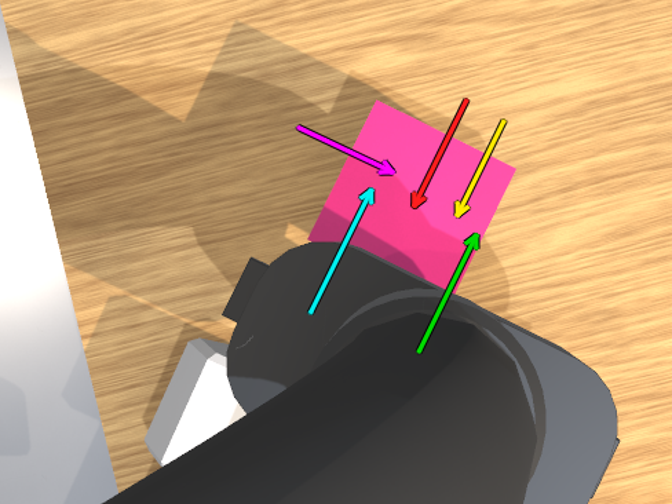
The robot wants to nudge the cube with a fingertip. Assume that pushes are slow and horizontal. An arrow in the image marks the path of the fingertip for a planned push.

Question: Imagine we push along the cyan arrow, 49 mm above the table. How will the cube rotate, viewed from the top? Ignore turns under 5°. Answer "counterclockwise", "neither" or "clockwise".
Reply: clockwise
